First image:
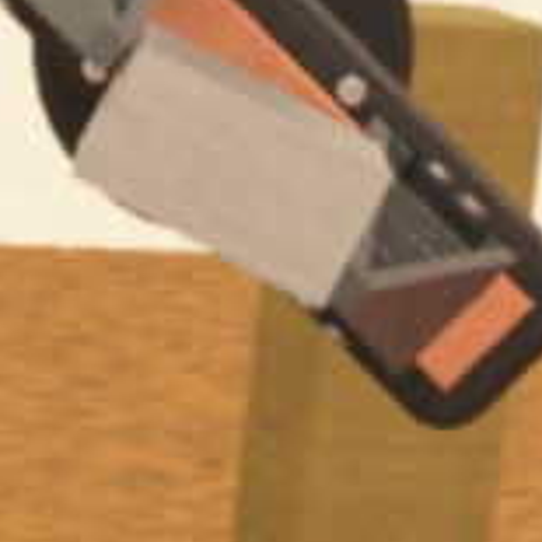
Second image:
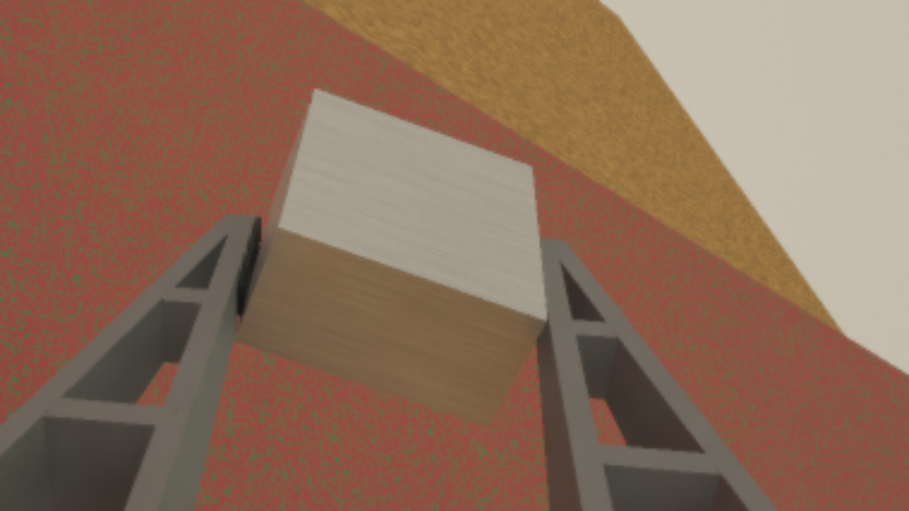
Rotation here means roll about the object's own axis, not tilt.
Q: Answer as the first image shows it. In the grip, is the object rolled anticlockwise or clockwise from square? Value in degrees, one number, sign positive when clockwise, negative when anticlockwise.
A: -17

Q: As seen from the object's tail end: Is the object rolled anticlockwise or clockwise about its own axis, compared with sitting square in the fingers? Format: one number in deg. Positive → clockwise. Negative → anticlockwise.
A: 17

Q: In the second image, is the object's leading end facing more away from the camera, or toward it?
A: Away
